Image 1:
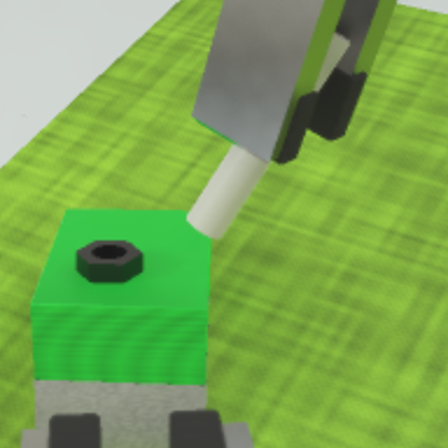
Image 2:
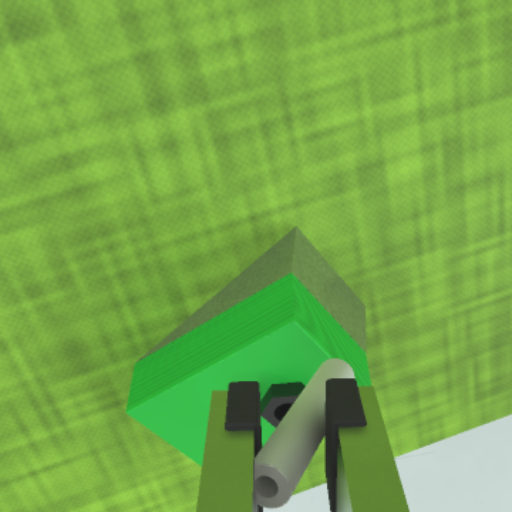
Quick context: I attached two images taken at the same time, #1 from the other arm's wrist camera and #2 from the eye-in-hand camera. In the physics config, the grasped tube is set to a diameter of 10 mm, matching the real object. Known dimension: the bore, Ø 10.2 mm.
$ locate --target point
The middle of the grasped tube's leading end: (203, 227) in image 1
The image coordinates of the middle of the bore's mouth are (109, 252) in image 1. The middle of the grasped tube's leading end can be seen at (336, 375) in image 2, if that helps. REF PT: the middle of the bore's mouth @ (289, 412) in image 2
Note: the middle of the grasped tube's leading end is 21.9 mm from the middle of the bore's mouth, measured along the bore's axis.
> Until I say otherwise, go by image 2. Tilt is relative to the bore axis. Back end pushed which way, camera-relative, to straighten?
Away from the camera.

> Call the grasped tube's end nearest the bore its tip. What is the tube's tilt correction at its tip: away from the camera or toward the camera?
The tip needs 25° toward the camera.
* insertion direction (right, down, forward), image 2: [-0.02, -0.67, 0.74]
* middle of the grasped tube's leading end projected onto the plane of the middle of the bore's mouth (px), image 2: (329, 320)
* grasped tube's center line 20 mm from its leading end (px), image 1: (248, 159)

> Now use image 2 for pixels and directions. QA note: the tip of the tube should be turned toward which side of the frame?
Left

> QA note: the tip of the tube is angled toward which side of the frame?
Right
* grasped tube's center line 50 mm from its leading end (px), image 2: (275, 472)
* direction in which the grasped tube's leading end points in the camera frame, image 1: [-0.49, 0.78, 0.38]
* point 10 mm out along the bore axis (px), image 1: (108, 219)
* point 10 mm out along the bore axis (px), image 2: (290, 437)

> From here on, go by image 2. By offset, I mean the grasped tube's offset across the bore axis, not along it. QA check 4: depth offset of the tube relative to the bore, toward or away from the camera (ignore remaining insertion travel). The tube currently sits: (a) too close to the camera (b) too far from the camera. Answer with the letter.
a
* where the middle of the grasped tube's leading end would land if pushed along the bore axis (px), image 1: (202, 307)

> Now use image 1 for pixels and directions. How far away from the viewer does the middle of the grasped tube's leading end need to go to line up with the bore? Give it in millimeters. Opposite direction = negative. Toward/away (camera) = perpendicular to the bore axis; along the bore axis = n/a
35
